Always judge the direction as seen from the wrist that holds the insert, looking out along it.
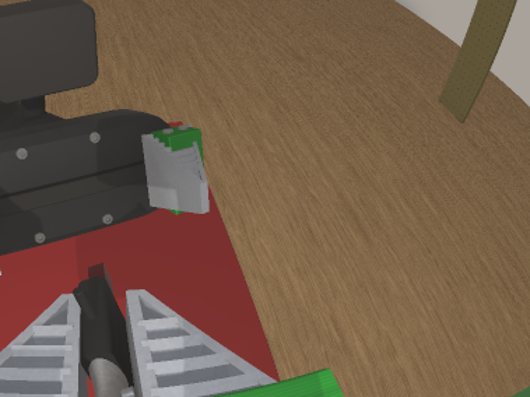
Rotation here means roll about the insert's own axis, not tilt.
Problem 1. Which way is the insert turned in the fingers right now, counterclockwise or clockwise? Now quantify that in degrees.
counterclockwise, 18°

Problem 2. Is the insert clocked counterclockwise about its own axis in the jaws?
yes
